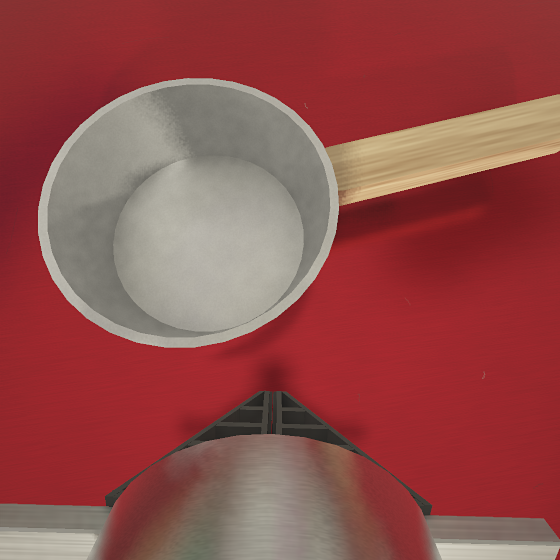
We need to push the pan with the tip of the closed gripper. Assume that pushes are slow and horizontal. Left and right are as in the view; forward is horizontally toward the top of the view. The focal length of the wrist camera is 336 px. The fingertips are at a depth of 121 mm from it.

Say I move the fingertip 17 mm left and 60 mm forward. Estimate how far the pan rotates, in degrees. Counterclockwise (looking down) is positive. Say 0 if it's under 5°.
0

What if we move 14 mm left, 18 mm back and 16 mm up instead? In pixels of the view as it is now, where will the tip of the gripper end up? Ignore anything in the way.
[224, 467]

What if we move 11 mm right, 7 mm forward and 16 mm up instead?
[306, 382]

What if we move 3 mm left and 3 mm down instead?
[264, 400]

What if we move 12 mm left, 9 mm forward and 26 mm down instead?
[246, 374]
